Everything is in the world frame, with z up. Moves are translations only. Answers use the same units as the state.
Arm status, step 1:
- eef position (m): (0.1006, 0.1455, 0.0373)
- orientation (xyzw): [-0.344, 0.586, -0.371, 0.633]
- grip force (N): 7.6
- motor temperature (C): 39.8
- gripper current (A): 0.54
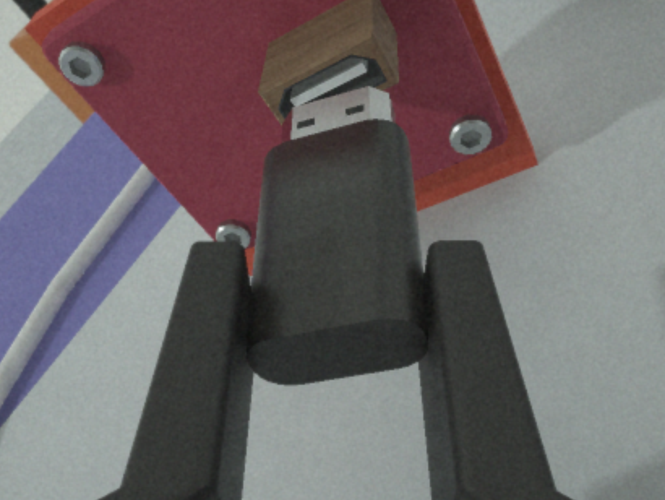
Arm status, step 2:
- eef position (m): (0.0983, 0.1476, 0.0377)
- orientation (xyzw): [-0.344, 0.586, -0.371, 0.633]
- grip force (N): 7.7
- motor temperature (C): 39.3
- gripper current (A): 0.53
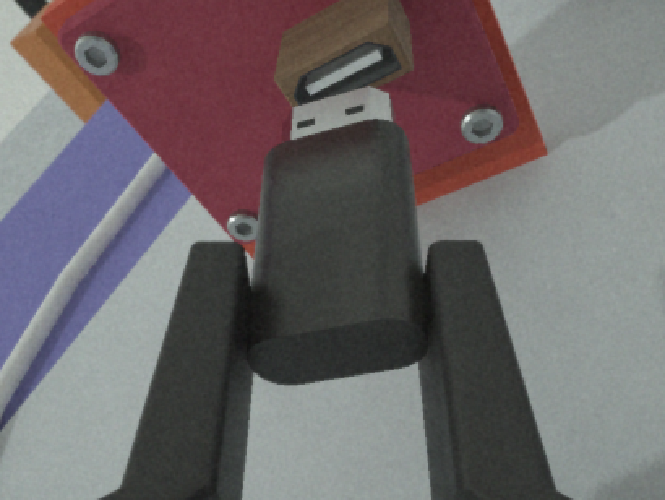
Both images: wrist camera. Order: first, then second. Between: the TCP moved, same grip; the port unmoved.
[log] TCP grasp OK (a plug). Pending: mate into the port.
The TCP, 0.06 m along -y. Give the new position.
(0.0983, 0.0876, 0.0377)
